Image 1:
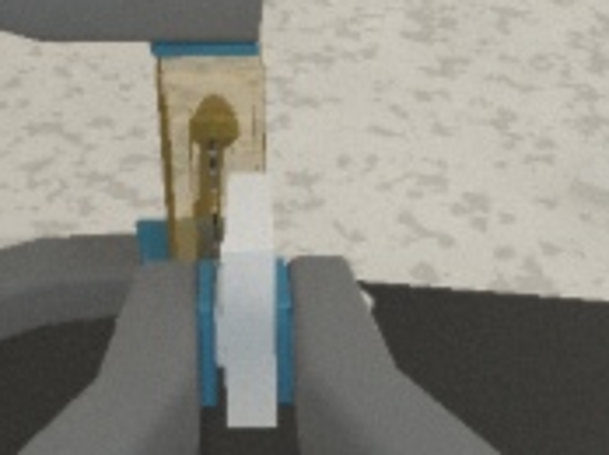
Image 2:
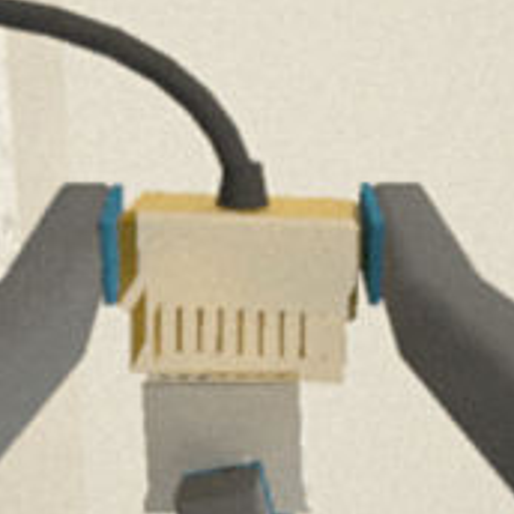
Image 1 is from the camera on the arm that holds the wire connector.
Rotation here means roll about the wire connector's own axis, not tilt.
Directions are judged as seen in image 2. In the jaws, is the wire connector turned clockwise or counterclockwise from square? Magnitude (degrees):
0°
